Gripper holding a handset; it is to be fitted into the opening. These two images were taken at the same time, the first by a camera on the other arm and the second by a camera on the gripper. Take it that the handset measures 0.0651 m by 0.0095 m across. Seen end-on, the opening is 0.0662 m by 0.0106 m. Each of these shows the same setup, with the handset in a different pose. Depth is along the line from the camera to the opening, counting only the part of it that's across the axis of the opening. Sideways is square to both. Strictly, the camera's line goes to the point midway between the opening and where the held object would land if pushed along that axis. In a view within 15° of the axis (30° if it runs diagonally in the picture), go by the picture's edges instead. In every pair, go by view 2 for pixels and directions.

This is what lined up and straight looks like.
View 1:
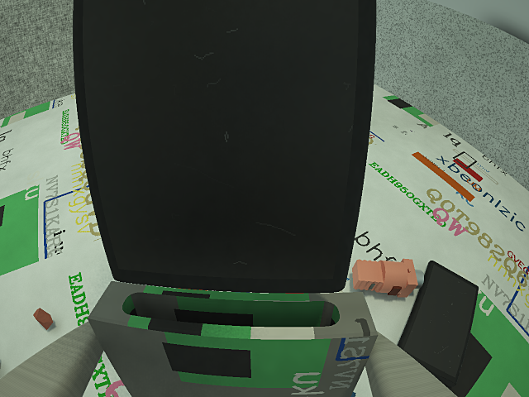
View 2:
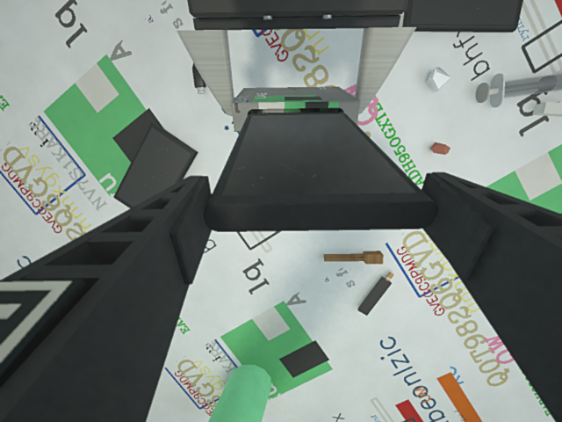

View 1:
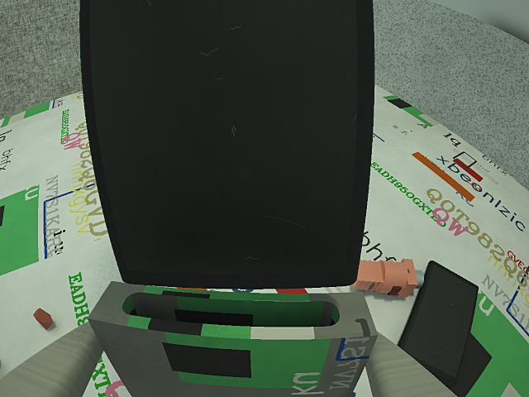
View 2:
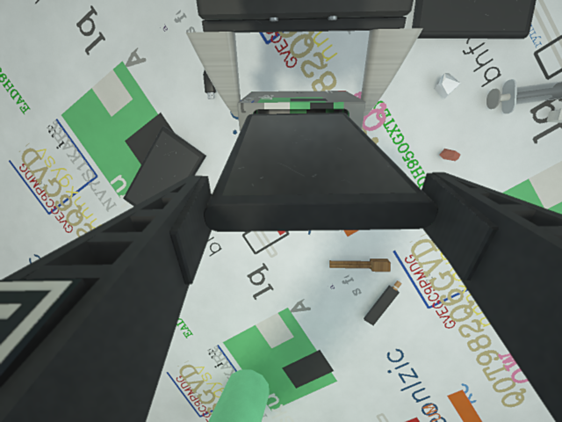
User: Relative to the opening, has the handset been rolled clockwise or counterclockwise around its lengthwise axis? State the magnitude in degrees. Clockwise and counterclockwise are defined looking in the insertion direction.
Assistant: 0°
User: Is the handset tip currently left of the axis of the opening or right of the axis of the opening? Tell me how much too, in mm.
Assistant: 2.9 mm left
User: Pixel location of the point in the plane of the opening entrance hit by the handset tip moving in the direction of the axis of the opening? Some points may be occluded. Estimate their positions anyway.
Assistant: (296,117)
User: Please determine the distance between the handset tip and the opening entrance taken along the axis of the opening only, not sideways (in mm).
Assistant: 13.0

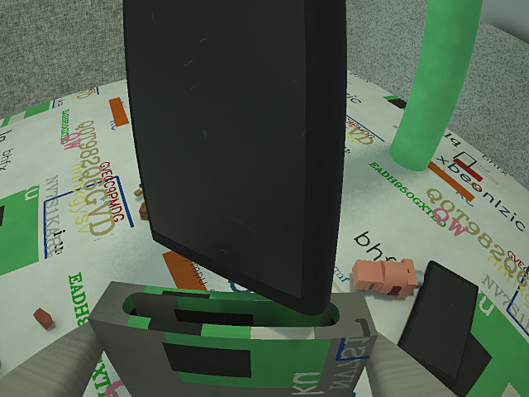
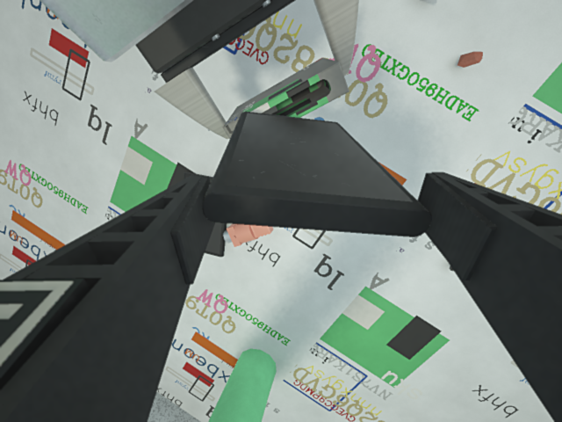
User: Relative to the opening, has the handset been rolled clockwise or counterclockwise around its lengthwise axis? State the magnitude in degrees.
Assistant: 34° clockwise
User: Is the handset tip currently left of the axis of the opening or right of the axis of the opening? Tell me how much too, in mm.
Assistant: 4.3 mm right
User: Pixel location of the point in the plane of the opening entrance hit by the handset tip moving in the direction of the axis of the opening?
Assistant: (290,119)
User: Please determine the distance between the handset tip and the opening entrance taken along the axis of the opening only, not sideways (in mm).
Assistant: 11.6

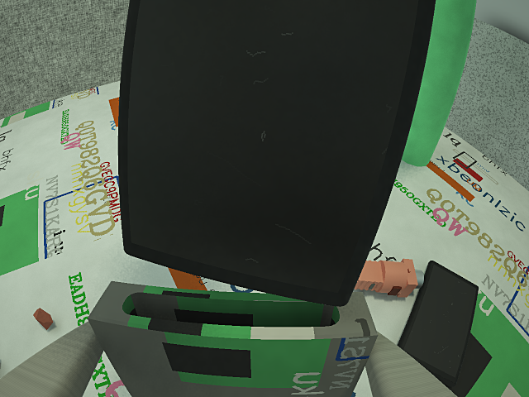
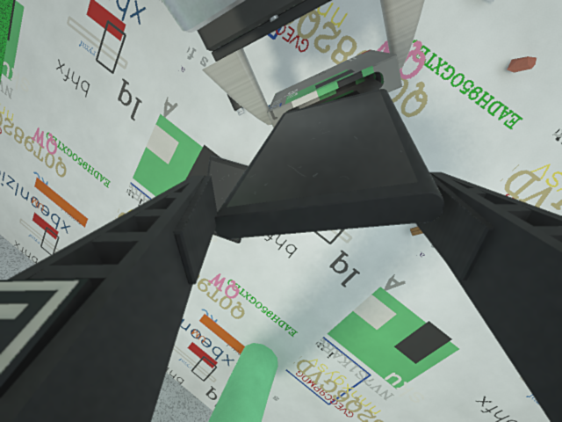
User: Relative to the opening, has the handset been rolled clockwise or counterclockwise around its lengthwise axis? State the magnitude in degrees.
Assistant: 8° clockwise
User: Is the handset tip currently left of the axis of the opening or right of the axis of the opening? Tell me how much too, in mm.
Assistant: 1.0 mm left
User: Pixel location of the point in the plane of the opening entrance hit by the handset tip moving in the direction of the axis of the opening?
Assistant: (329,104)
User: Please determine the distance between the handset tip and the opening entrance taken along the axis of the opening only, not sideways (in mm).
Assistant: 13.1

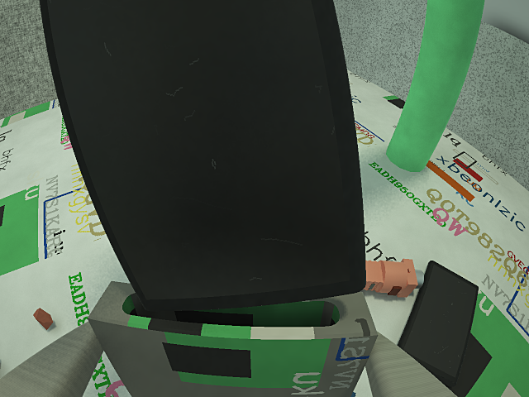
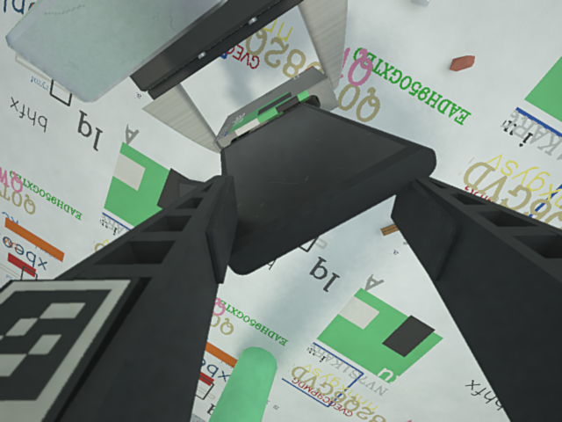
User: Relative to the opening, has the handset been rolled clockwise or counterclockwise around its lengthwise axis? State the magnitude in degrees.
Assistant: 3° clockwise
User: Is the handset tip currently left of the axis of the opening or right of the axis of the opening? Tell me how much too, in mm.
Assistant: 5.3 mm left
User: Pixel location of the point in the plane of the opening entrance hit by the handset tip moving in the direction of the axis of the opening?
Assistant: (265,129)
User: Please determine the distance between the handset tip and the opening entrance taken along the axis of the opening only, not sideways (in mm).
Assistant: 7.1

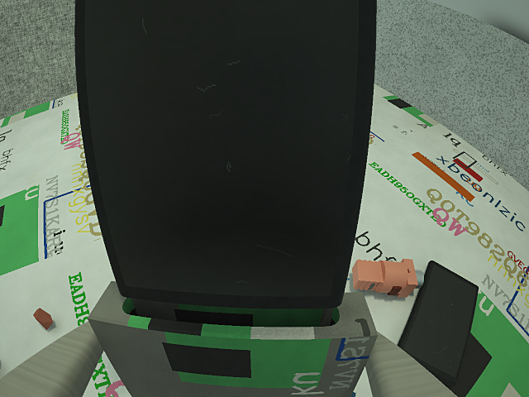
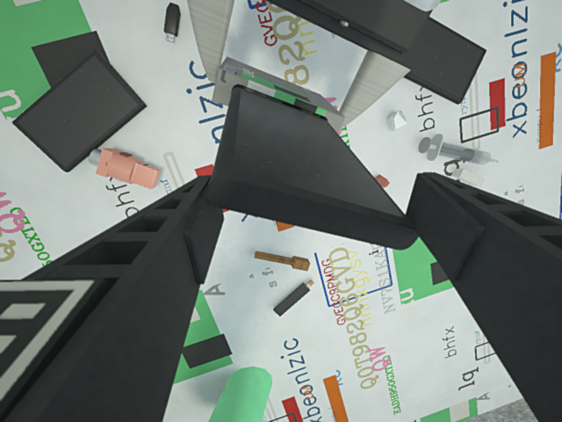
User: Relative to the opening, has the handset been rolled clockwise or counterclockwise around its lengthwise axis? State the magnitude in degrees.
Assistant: 0°
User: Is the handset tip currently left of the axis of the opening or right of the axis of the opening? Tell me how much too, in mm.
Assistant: 0.4 mm left
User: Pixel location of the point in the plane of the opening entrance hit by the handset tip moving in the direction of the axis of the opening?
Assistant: (281,109)
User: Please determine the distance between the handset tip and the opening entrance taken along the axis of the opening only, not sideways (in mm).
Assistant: 6.1
